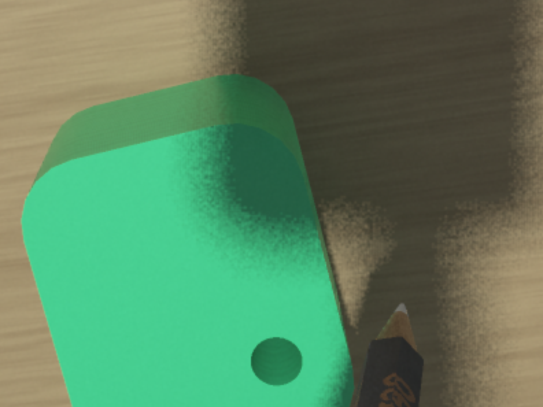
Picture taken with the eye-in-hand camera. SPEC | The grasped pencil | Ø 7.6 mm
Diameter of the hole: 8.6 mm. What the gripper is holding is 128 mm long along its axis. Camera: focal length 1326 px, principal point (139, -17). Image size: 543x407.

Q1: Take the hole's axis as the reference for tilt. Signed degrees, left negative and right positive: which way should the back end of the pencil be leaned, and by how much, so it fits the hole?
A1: +11°
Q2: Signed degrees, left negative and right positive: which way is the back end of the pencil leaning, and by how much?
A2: -11°
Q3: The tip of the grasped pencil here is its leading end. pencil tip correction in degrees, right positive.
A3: -11
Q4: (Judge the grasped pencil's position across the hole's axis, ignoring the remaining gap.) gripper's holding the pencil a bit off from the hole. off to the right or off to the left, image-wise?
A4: to the right
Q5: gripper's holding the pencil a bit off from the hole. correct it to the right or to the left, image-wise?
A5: to the left
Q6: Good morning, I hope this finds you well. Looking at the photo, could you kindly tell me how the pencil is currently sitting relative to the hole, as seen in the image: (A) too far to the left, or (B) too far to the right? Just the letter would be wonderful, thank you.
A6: B
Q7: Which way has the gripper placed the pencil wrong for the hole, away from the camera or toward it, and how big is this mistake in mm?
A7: Toward the camera, 23.3 mm.
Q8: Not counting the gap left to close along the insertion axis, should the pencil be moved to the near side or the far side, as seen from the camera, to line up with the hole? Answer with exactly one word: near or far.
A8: far
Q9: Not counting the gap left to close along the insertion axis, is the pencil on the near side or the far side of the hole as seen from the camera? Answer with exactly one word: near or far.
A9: near
